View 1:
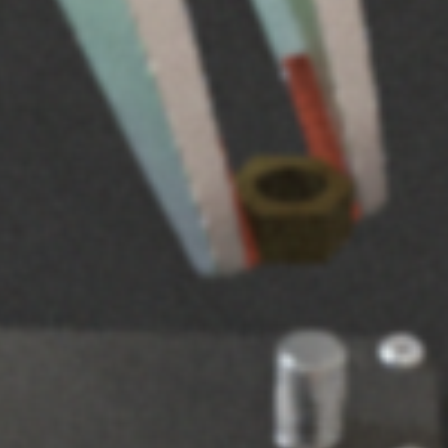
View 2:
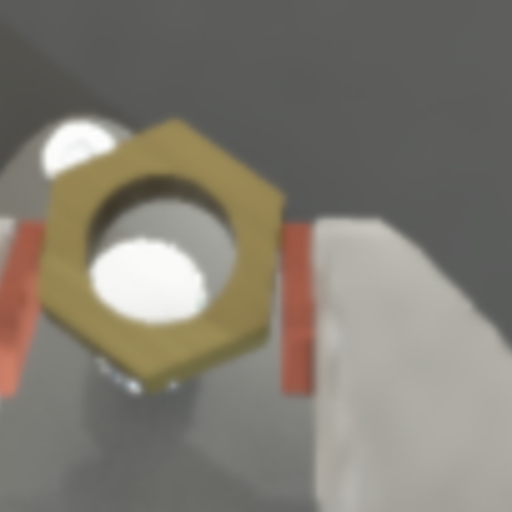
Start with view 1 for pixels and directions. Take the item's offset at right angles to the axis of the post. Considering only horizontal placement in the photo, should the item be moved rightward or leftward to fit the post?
It should be moved rightward.
